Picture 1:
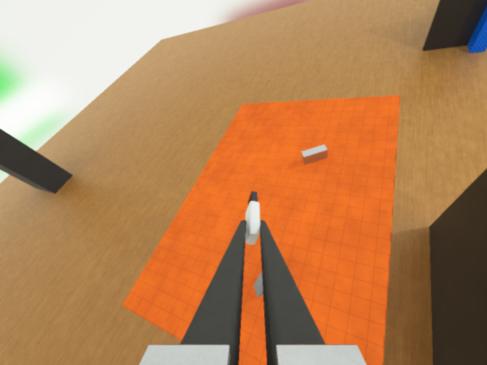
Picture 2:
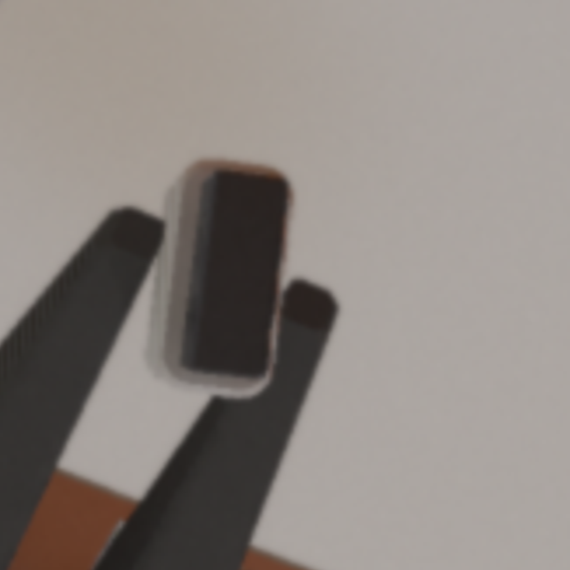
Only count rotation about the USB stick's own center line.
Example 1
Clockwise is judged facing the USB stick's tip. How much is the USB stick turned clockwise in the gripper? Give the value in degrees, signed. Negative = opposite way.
-16
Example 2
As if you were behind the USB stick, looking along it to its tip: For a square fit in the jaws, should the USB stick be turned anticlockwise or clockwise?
anticlockwise
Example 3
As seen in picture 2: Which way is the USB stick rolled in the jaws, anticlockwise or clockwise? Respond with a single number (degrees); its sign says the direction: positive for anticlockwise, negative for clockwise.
16
